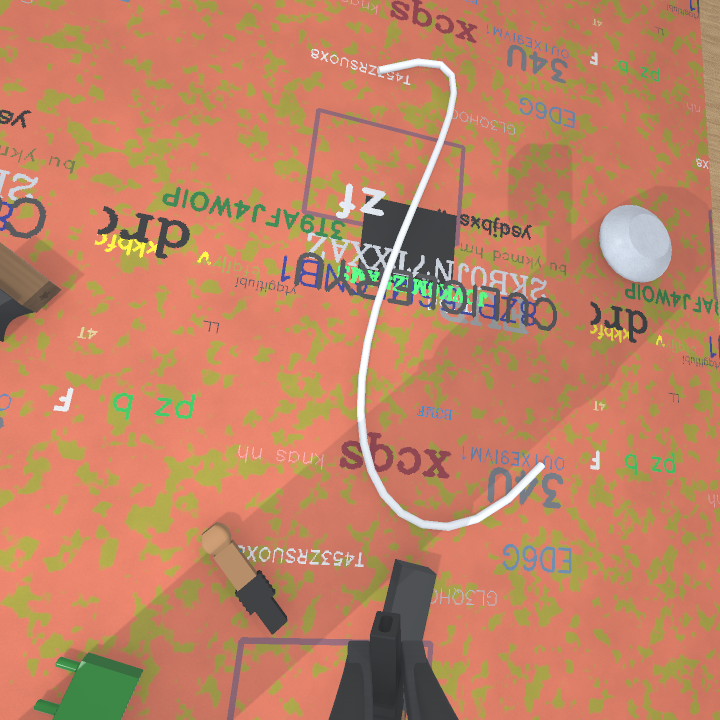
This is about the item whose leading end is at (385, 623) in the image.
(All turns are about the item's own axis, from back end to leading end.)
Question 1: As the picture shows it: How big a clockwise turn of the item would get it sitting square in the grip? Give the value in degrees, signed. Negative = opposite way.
-13
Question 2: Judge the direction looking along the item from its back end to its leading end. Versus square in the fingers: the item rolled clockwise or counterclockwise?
Counterclockwise
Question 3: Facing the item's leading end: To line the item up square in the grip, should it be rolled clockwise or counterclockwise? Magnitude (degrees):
Counterclockwise, 13 deg
